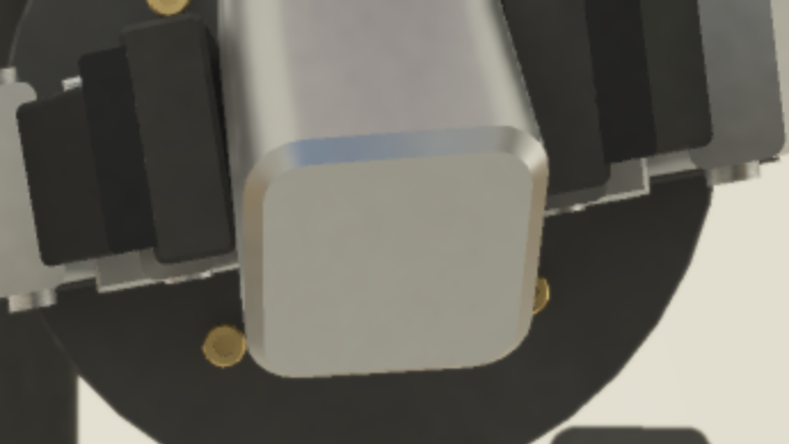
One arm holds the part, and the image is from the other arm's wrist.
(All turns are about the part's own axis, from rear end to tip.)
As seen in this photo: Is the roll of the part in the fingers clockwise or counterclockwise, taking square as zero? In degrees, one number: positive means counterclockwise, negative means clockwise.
-8

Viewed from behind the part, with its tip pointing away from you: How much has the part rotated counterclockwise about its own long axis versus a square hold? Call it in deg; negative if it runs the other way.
8
